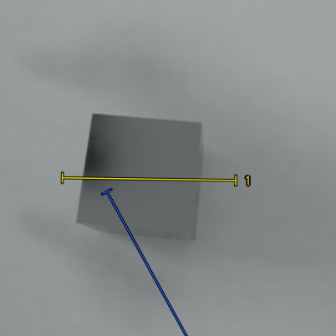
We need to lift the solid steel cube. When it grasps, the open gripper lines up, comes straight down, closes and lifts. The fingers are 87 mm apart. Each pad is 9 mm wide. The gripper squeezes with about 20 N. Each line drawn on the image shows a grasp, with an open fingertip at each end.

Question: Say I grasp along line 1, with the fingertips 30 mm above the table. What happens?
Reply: It's held firmly, and lifts cleanly.
